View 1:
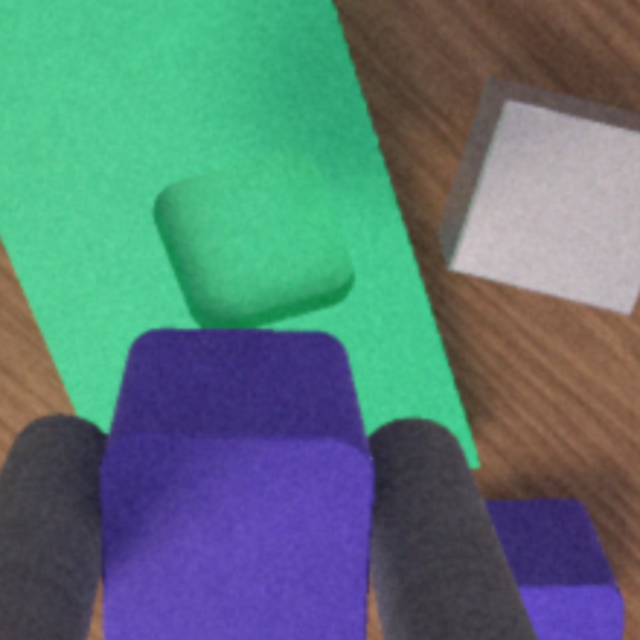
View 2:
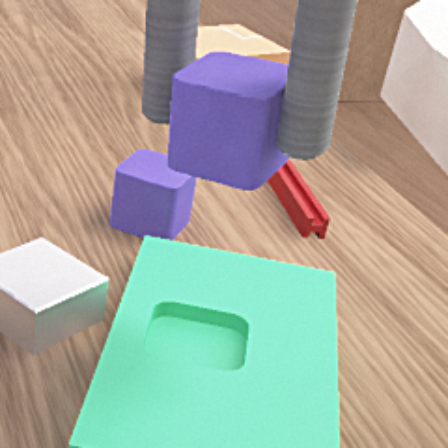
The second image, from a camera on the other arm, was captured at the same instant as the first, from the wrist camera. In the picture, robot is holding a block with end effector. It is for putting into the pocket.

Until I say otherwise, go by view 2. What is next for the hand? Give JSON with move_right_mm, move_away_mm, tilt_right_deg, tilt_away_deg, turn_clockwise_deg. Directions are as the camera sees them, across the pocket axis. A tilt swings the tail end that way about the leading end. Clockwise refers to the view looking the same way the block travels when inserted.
{"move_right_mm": 1.0, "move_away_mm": 0.7, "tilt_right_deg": 4, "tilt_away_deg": 2, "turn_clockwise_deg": -20}
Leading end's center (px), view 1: (236, 428)
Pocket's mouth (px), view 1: (254, 245)
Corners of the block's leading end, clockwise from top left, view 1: (127, 325), (349, 329), (341, 526), (129, 522)
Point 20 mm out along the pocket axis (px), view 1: (248, 293)
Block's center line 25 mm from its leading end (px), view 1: (236, 555)
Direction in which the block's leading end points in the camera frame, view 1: [0.01, -0.22, 0.97]
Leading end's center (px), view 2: (228, 161)
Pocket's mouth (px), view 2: (197, 334)
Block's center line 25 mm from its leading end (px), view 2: (238, 74)
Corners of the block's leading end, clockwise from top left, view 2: (161, 167), (206, 133), (293, 156), (254, 194)
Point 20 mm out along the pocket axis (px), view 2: (208, 282)
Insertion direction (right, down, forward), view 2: [-0.11, 0.80, 0.59]
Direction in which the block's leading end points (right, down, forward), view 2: [-0.03, 0.80, 0.60]
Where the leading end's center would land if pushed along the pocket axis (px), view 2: (194, 334)
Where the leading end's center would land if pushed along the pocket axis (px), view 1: (258, 240)

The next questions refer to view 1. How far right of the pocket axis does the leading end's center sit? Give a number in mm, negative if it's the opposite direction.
0.7
